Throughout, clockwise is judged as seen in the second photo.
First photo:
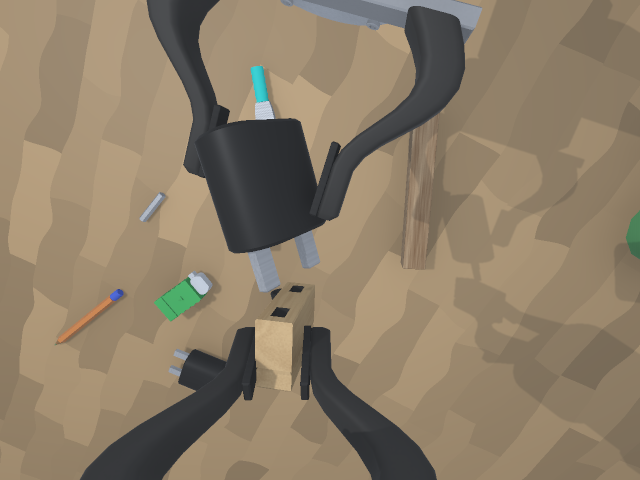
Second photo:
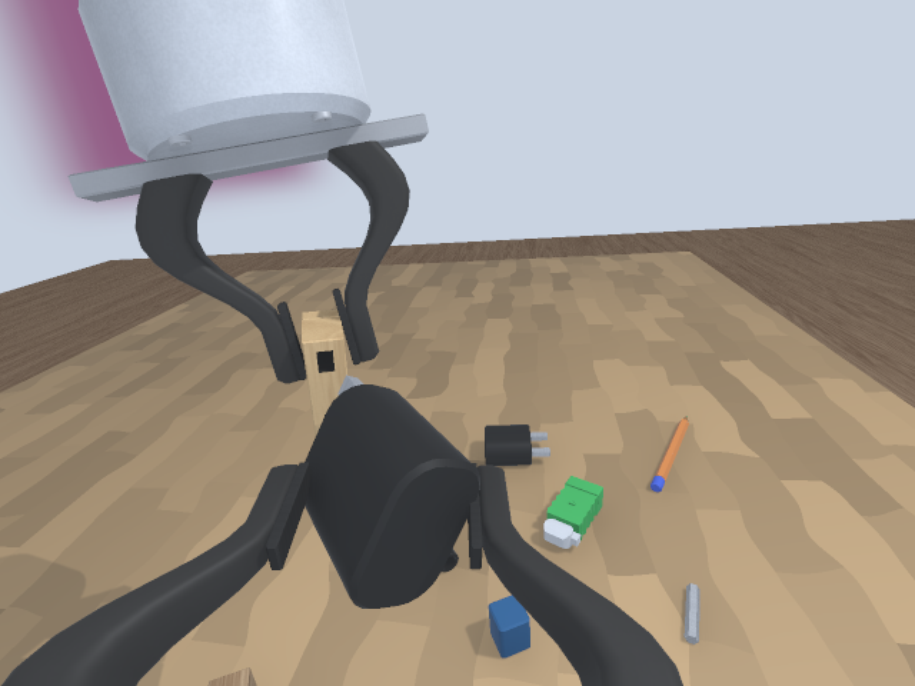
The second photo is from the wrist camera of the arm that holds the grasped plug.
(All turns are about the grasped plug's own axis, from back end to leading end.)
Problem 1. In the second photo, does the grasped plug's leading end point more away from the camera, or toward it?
away

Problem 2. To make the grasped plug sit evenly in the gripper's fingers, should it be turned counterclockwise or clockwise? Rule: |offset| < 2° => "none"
counterclockwise
